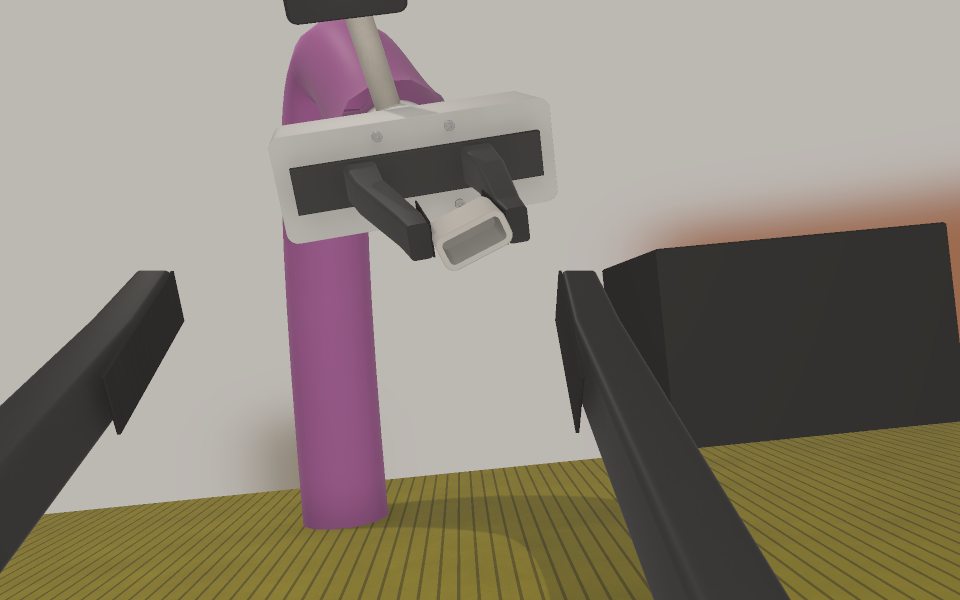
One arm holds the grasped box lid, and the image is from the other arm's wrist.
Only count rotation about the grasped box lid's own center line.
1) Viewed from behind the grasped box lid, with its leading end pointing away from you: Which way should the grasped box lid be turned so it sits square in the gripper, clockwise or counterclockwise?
counterclockwise
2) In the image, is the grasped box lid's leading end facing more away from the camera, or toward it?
toward
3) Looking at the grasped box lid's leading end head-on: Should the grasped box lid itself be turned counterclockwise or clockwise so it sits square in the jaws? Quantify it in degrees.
clockwise, 19°
